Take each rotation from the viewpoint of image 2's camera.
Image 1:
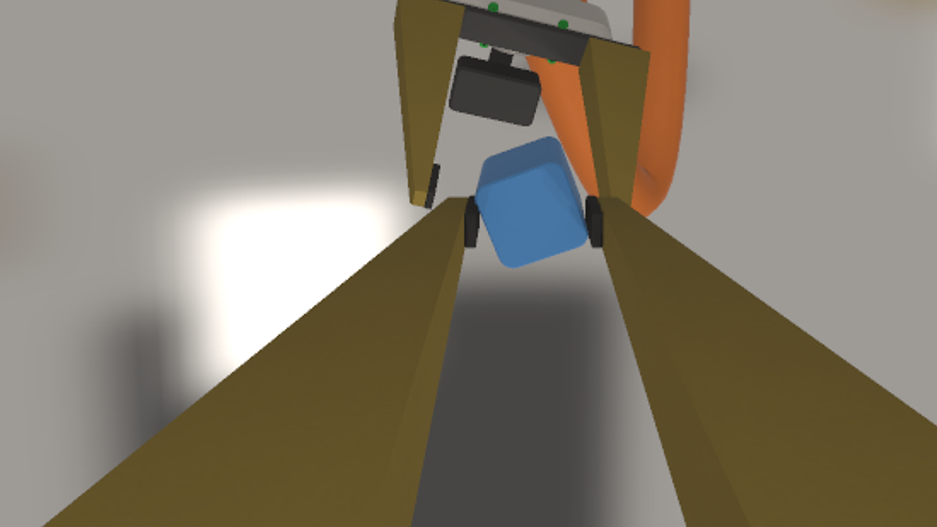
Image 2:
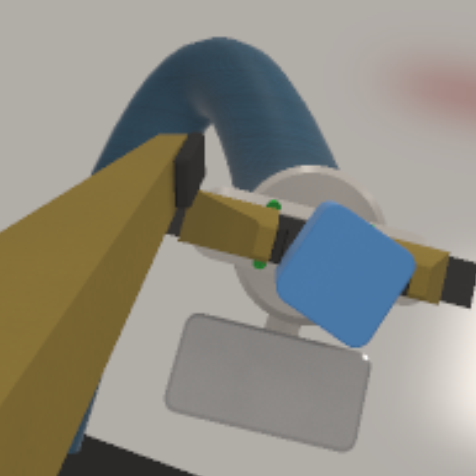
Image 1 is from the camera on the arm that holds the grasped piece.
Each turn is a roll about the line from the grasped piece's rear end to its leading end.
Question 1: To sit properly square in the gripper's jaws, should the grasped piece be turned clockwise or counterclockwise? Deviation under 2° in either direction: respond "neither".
counterclockwise
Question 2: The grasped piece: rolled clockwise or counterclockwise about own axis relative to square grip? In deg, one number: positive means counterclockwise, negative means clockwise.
-21
